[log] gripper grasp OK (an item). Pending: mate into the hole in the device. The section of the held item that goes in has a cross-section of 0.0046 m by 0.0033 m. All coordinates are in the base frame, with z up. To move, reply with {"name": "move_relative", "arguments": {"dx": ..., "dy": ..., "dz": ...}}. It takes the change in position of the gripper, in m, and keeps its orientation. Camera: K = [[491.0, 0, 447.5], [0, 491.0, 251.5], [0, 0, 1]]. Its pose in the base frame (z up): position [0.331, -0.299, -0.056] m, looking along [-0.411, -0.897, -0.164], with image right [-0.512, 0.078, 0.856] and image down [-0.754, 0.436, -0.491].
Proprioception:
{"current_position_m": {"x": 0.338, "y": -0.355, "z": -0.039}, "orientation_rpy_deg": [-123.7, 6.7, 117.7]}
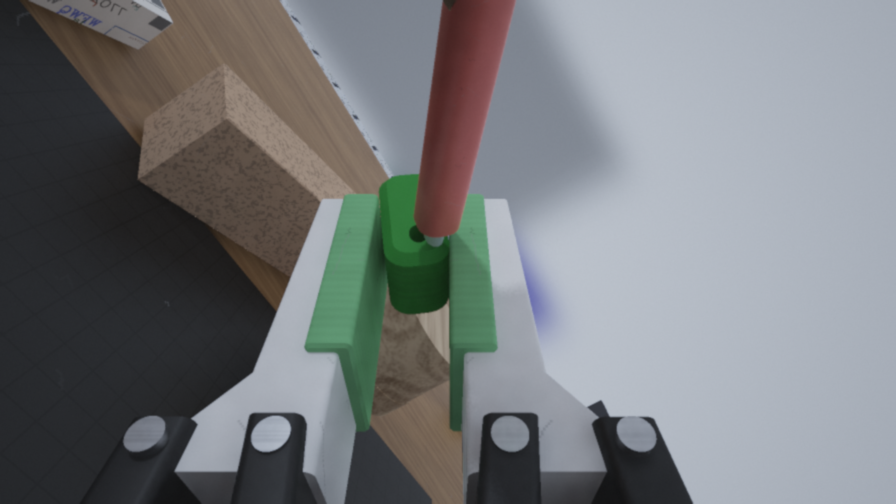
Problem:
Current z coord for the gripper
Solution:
-0.039 m
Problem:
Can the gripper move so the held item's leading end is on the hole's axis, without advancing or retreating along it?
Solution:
{"name": "move_relative", "arguments": {"dx": 0.002, "dy": -0.003, "dz": -0.002}}
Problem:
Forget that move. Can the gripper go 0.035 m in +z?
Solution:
{"name": "move_relative", "arguments": {"dx": 0.000, "dy": 0.000, "dz": 0.035}}
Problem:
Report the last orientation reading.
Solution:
[-123.7, 6.7, 117.7]
